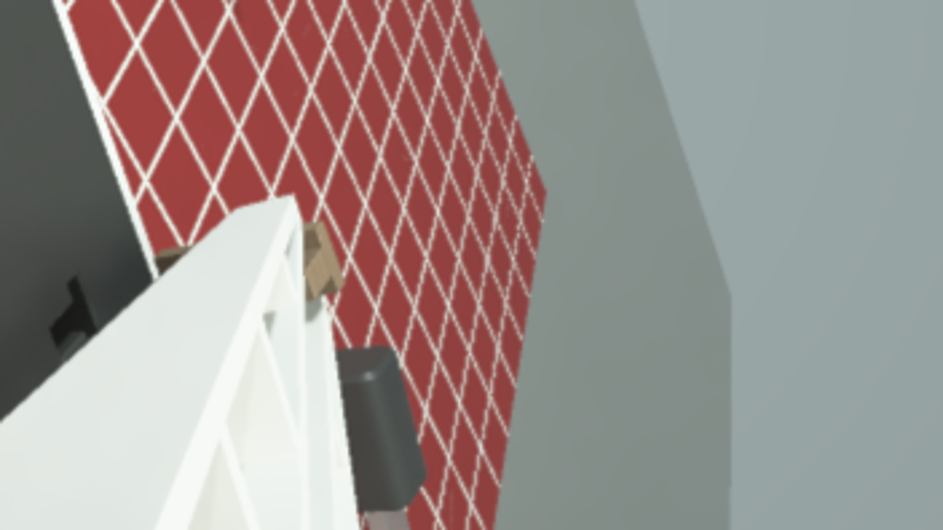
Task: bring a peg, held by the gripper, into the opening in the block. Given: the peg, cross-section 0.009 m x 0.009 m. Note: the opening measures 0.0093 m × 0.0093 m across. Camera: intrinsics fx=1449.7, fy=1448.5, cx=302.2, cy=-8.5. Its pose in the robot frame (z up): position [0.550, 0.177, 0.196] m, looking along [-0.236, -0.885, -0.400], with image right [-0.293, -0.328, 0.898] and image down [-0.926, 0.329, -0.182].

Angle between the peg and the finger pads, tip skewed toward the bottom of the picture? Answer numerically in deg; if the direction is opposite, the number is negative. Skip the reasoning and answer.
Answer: 4
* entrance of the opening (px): (74, 324)

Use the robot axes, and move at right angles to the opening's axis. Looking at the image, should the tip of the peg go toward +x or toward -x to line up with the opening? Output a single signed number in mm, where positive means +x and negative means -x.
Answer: 1.3
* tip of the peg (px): (156, 296)
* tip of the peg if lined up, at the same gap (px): (128, 318)

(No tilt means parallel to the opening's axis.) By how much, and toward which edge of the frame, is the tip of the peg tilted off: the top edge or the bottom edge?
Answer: 3° toward the bottom edge

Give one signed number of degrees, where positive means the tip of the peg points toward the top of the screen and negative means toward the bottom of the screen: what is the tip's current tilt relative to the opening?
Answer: -3

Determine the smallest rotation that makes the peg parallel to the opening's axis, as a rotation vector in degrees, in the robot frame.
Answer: [0, -3, 0]

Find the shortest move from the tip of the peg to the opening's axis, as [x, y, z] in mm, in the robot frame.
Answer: [1.3, 7.6, 0.0]
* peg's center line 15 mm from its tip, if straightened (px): (257, 285)
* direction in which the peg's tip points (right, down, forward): [-0.88, 0.23, 0.41]

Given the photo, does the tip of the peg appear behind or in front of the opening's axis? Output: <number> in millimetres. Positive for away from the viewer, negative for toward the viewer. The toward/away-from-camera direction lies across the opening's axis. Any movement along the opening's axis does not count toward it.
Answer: 7.3

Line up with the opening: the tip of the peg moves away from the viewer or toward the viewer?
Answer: toward
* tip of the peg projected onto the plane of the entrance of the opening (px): (104, 302)
